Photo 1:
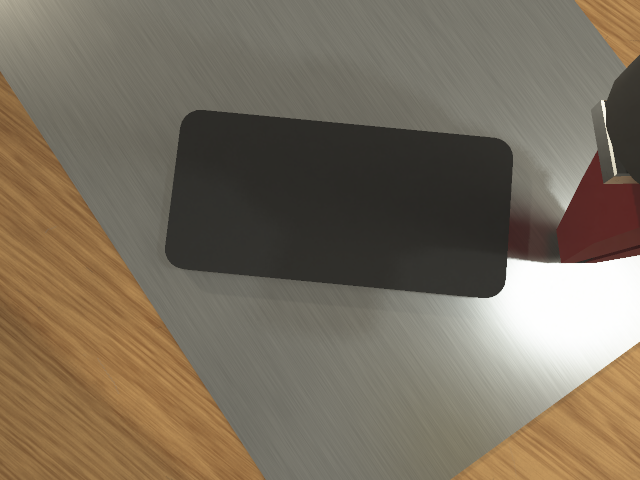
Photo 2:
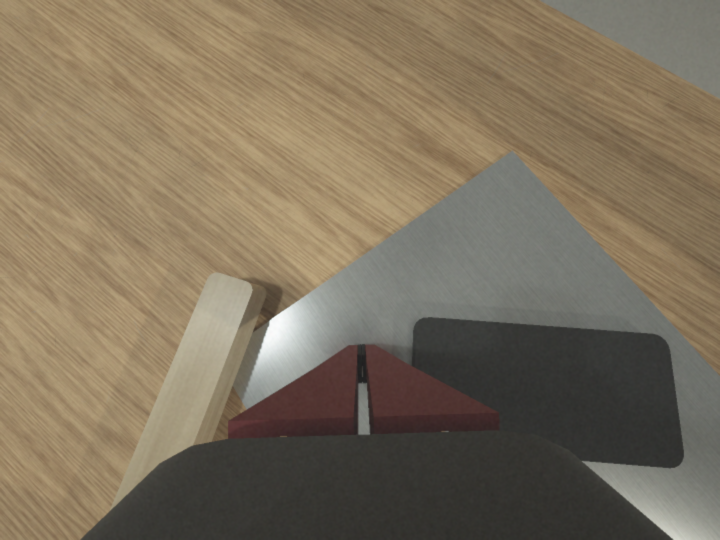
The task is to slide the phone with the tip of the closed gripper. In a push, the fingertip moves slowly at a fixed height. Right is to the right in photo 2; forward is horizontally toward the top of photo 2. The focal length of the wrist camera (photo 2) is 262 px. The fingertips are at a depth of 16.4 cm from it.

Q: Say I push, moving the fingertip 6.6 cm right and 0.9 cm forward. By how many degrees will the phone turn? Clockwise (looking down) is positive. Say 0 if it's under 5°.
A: 8
